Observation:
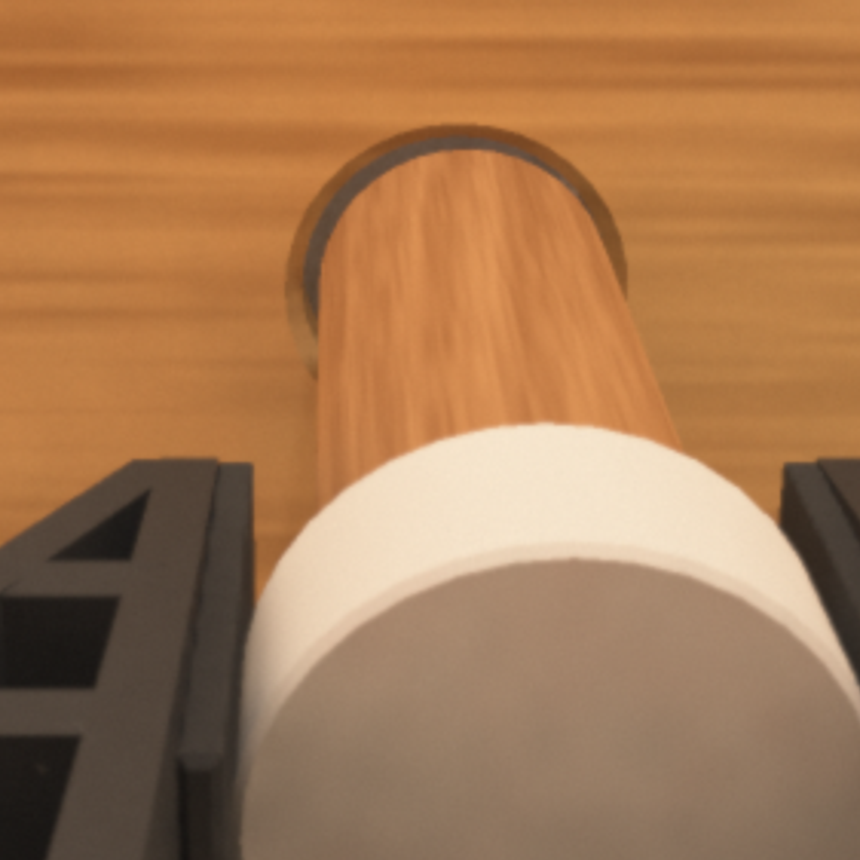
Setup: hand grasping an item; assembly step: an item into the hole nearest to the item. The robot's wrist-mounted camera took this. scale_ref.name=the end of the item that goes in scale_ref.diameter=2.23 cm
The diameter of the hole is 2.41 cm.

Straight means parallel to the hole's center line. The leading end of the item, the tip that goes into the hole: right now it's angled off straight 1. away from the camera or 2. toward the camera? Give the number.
2
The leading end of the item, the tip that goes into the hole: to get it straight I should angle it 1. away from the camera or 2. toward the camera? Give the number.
1
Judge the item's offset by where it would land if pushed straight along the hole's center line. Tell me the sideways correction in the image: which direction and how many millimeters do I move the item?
Left, 0.6 mm
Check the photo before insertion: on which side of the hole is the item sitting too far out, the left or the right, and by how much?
The right, 0.6 mm
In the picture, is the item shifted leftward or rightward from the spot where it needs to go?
It's shifted rightward.
